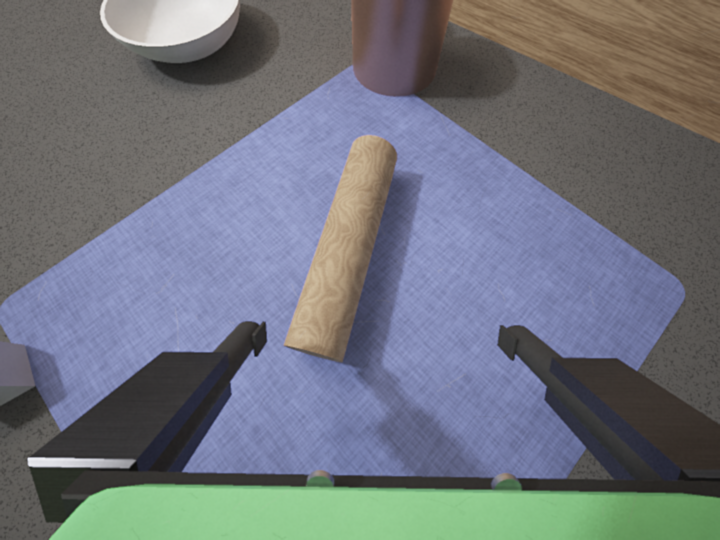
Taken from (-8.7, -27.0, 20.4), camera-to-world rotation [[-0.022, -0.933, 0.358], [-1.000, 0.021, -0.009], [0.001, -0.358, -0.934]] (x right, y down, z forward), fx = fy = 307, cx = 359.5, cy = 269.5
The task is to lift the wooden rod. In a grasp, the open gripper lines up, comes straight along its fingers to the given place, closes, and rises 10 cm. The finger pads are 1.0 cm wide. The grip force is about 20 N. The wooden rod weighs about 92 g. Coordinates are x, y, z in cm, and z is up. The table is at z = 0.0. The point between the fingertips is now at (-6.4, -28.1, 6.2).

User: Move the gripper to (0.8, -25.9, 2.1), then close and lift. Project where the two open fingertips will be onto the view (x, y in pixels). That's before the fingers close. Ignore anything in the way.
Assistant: (261, 233) and (420, 235)

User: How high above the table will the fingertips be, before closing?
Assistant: 2.1 cm

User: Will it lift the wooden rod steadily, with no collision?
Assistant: Yes.
